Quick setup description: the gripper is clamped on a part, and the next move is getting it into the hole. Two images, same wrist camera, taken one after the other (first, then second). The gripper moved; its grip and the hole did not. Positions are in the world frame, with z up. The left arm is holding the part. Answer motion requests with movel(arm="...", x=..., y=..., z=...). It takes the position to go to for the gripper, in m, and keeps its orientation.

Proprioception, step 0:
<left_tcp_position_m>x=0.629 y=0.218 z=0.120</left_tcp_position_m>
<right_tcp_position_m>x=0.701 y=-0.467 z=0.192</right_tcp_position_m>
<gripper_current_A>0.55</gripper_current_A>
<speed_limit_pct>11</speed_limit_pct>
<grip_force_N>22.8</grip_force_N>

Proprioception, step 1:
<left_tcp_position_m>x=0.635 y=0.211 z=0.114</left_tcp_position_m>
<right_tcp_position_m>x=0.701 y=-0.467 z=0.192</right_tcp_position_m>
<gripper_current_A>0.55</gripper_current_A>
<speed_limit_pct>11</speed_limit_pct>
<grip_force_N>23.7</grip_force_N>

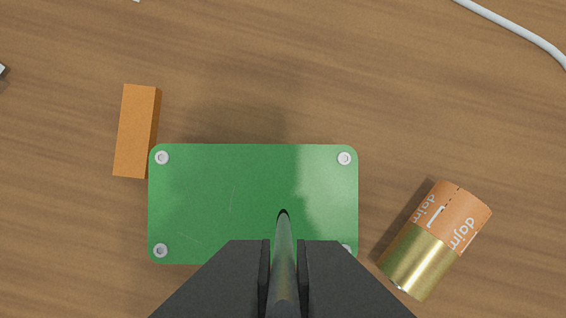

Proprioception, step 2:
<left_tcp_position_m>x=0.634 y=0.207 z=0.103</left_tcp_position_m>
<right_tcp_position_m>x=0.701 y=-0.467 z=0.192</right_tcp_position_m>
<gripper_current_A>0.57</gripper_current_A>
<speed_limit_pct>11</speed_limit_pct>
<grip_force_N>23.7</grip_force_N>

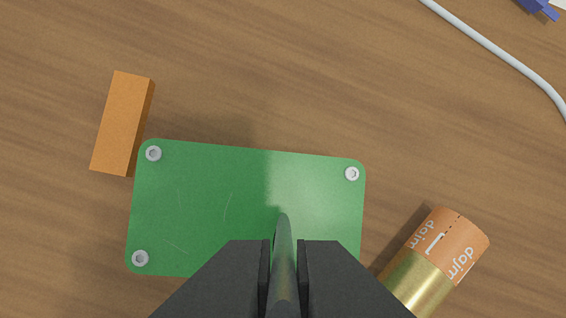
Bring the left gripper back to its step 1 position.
movel(arm="left", x=0.635, y=0.211, z=0.114)
